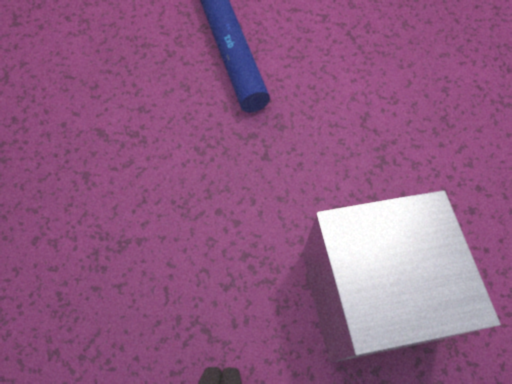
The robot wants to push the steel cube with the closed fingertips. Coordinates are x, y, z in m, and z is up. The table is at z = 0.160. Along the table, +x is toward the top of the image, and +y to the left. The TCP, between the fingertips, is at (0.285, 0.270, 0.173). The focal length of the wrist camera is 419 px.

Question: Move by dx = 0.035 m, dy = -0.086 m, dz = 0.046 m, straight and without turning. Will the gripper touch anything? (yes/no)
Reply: yes

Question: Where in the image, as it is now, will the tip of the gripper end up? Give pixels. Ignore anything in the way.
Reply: (498, 247)
